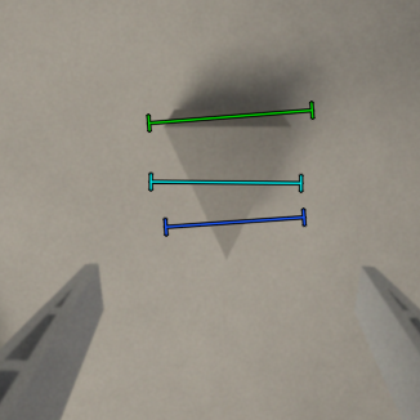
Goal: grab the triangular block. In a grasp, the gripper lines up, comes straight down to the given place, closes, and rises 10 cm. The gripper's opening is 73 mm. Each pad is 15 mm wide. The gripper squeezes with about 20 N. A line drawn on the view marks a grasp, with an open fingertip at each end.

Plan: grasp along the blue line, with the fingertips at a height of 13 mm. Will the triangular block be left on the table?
No.
